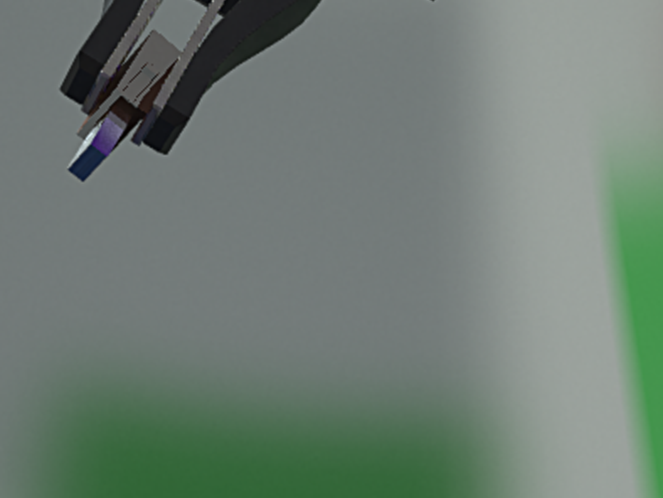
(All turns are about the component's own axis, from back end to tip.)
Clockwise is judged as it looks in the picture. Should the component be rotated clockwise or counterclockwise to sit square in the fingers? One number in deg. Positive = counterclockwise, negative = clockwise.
9.4
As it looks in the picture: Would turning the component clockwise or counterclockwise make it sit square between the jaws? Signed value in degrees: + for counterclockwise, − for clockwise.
9.4
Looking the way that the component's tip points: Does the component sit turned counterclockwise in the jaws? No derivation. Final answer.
yes
